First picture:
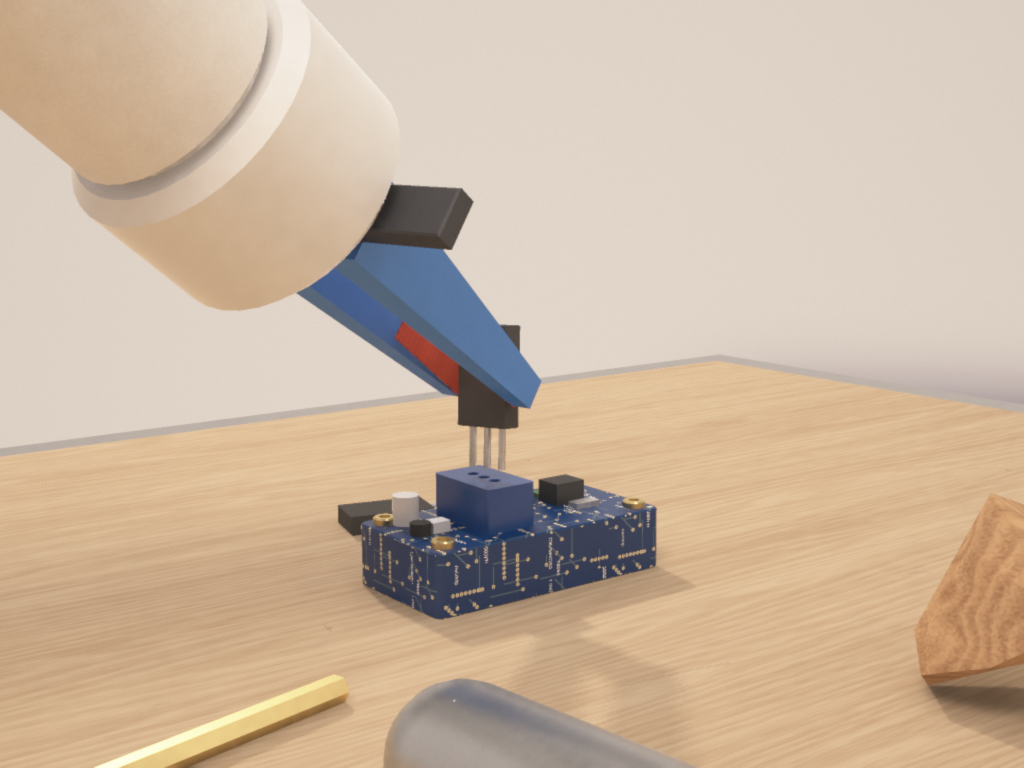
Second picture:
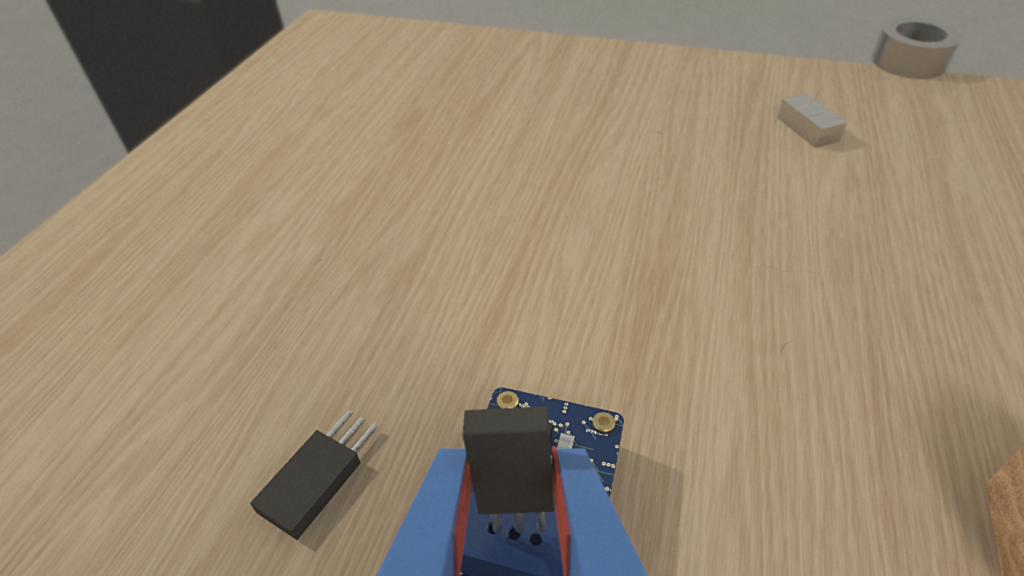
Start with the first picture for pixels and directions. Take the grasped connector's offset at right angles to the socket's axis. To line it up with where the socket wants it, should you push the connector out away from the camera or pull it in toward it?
Push out
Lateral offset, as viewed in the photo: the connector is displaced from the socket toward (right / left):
Right
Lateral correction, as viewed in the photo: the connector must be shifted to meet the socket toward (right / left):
Left
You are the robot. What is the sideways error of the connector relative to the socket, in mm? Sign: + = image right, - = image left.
+0.9 mm
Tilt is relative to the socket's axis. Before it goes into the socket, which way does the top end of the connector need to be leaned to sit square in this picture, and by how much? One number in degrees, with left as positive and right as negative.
2°
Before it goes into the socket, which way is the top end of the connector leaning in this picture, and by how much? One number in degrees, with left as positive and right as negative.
-2°
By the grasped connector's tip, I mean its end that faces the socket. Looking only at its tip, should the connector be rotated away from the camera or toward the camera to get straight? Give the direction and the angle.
Away from the camera, 7°
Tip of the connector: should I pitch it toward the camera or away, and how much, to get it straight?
Away, 7°
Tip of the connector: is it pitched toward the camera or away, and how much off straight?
Toward, 7°
